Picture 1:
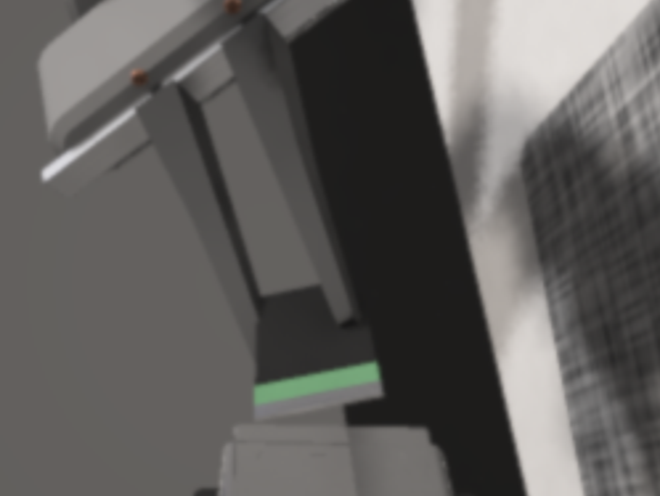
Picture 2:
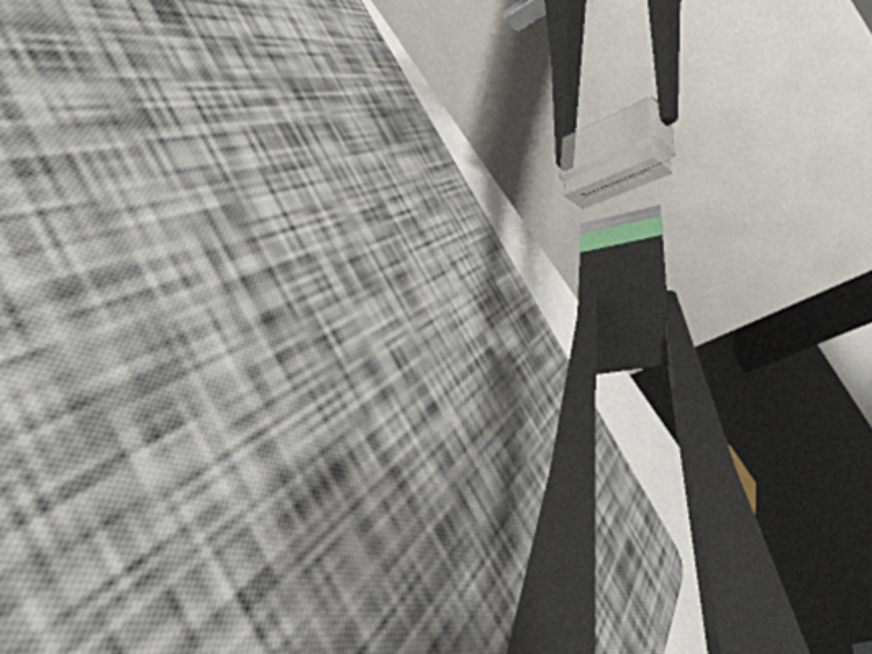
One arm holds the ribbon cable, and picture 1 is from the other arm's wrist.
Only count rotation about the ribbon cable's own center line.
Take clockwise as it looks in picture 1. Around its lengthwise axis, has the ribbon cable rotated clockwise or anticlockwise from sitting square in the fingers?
clockwise
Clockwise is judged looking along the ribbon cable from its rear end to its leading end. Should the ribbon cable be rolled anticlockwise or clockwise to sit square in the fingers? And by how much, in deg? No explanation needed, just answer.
23.2° clockwise
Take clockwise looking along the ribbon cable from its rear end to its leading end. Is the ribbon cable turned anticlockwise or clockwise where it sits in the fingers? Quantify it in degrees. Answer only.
23.2° anticlockwise
